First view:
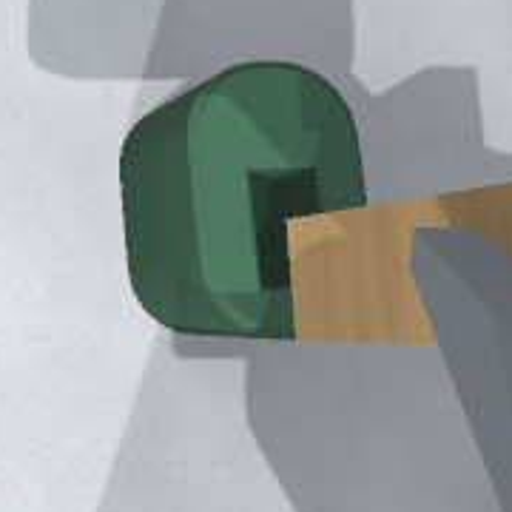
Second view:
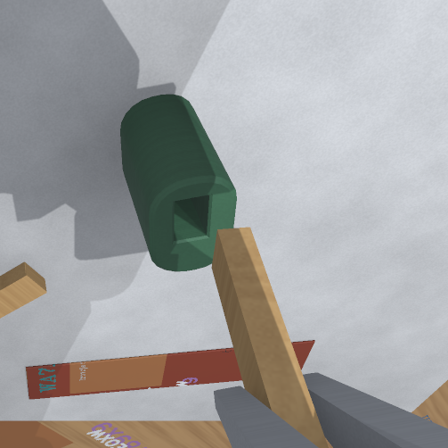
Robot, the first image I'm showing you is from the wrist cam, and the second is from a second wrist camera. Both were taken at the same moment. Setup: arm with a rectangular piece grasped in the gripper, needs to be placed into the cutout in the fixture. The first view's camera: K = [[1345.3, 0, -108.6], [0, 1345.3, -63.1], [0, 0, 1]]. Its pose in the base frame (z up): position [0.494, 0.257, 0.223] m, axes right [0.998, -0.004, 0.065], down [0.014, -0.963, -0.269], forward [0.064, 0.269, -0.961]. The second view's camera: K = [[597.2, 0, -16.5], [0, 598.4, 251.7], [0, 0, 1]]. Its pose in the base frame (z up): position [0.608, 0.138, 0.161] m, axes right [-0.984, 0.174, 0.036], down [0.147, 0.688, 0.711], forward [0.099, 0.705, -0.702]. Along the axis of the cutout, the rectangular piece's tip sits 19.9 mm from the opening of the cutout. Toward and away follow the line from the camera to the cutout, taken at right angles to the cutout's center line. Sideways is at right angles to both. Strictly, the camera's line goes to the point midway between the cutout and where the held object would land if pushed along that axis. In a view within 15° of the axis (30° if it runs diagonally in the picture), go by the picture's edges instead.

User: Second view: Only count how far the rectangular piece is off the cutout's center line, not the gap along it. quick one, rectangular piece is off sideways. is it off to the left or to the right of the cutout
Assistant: to the right
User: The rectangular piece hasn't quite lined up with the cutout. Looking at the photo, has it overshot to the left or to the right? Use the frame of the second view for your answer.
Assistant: It has overshot to the right.
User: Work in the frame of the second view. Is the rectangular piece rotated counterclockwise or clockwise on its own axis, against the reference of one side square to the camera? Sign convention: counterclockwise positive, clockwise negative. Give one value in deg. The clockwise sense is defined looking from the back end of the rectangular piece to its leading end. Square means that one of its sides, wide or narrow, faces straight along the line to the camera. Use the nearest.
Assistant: -17
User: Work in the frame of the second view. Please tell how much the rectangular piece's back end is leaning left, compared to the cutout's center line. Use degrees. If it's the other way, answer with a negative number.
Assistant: 5
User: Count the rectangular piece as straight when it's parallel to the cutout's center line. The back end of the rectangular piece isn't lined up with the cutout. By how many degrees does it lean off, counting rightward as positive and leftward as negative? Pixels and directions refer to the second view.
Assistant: -5°
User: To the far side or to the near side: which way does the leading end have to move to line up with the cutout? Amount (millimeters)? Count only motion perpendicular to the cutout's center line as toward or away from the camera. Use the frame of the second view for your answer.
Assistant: Far side, 5.9 mm
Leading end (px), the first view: [319, 279]
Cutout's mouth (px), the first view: [290, 226]
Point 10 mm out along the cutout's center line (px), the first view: [316, 222]
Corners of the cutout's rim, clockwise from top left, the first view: [249, 168], [317, 166], [332, 285], [263, 288]
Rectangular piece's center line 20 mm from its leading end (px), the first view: [401, 273]
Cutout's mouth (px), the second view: [191, 220]
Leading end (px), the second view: [229, 247]
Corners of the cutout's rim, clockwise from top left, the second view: [175, 202], [210, 196], [207, 236], [174, 242]
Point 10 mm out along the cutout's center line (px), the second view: [201, 243]
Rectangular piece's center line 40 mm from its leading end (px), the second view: [270, 378]
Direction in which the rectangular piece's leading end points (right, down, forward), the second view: [0.06, -0.73, 0.69]
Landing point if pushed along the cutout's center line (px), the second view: [207, 198]
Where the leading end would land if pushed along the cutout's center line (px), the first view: [267, 282]
